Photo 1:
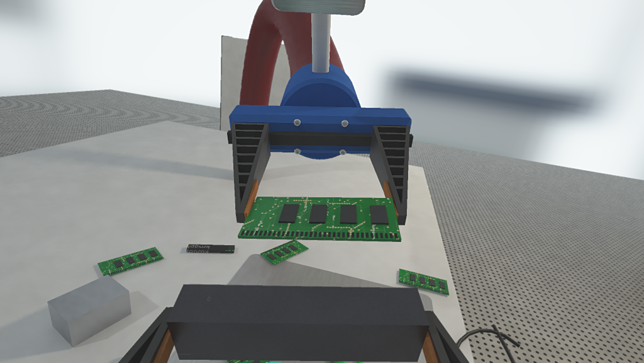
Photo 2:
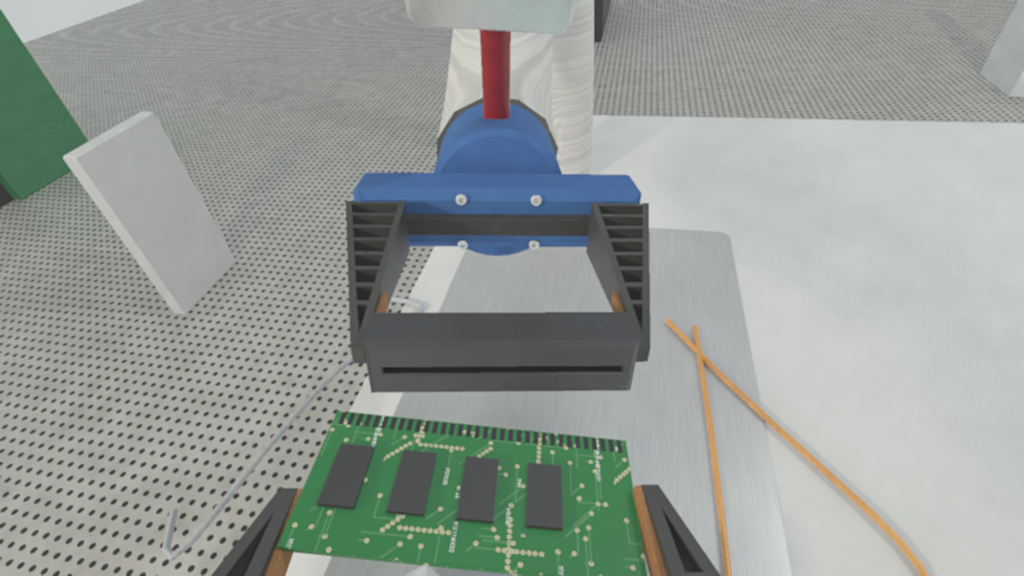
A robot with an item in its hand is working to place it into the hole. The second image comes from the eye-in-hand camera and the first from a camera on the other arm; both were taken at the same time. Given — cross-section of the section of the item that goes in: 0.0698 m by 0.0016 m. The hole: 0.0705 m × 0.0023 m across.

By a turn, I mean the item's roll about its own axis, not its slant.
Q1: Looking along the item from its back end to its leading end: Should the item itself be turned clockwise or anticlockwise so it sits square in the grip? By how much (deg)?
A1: 3.4 degrees anticlockwise
